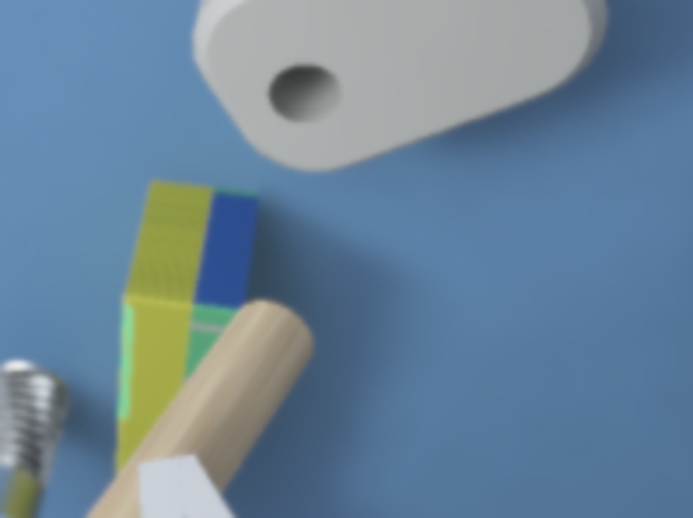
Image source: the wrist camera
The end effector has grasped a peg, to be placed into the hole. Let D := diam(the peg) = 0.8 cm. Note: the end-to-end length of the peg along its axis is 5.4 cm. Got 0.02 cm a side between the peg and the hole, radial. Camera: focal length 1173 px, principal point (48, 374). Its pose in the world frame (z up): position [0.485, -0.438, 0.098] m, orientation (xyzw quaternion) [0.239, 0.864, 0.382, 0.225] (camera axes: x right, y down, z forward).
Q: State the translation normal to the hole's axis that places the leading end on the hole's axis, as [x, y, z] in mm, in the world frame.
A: [0.2, 0.8, 0.0]
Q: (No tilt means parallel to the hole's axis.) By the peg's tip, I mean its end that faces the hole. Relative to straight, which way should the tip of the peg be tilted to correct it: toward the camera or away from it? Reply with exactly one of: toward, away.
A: toward
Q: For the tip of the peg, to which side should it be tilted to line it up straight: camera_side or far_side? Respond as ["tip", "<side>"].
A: ["tip", "camera_side"]
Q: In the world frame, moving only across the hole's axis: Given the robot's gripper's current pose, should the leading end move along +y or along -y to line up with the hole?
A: +y
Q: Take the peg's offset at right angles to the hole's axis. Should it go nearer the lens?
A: No
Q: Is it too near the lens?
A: Yes
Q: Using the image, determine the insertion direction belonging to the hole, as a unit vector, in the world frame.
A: [0.00, 0.00, -1.00]
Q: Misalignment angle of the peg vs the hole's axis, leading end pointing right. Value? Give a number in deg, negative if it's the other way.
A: 20
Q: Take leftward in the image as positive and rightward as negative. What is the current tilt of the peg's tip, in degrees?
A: -20°
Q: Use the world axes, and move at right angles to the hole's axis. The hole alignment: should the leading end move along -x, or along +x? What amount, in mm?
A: +x, 0.2 mm
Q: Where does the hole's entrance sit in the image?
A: (304, 94)
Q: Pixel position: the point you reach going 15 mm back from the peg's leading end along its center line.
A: (200, 441)
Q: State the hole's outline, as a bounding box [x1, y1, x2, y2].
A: [268, 64, 342, 123]
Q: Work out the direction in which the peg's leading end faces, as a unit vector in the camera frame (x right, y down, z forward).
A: [0.54, -0.64, 0.55]
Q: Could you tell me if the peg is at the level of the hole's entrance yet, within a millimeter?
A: no
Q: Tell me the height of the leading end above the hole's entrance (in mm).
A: 37.6 mm
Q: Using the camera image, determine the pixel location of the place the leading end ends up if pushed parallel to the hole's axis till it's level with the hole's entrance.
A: (303, 88)
